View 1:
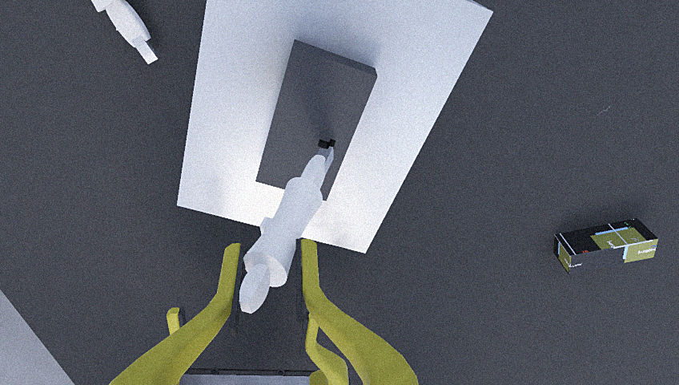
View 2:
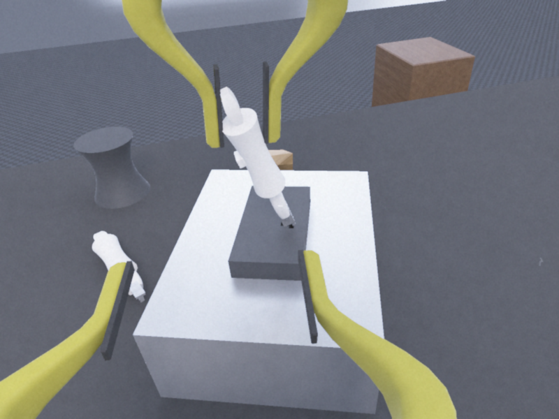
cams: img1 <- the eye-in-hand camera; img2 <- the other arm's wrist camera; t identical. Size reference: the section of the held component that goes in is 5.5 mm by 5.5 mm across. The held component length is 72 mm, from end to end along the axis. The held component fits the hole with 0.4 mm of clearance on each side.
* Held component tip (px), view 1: (326, 151)
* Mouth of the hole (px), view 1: (325, 144)
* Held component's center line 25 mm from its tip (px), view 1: (305, 192)
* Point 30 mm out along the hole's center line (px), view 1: (325, 187)
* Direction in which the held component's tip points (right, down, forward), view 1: [0.28, -0.65, 0.71]
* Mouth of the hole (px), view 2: (287, 223)
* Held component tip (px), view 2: (289, 222)
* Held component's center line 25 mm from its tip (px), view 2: (270, 186)
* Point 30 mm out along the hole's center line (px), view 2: (284, 168)
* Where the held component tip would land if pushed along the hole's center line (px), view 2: (289, 226)
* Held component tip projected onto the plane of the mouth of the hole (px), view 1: (326, 149)

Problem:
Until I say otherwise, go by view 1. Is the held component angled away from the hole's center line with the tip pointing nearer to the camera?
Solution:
Yes

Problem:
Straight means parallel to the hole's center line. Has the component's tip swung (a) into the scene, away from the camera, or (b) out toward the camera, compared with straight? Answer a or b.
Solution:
b

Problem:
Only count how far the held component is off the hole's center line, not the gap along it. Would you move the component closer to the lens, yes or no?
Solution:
Yes

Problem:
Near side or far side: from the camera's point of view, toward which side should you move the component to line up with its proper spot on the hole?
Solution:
Near side

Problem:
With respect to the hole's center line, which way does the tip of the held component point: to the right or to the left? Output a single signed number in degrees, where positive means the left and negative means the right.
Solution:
-17

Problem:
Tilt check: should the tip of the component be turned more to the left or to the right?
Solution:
left

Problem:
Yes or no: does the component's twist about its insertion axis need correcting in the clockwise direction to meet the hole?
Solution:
Yes

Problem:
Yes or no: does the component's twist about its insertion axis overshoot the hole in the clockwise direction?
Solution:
No
